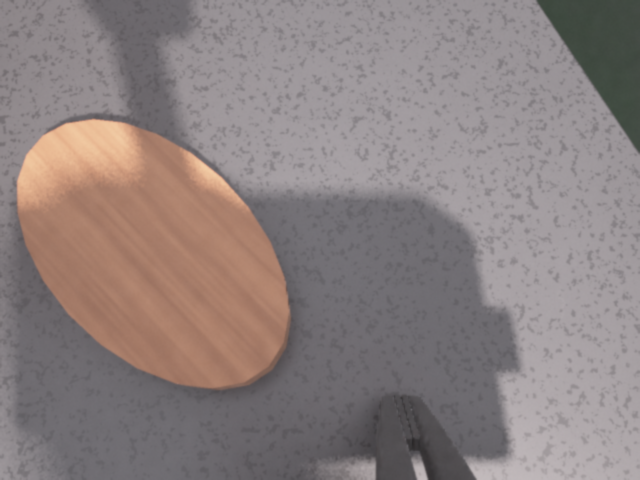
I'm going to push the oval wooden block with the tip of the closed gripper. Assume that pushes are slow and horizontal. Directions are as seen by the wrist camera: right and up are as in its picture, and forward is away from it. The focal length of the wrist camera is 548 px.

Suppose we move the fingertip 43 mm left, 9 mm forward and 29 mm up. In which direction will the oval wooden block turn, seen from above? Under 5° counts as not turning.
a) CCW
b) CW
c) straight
c

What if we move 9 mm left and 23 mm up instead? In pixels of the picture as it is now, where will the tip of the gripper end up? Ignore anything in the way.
(370, 324)

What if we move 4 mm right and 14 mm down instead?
(414, 445)

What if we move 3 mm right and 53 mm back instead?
(450, 476)

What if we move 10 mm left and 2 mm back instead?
(369, 403)
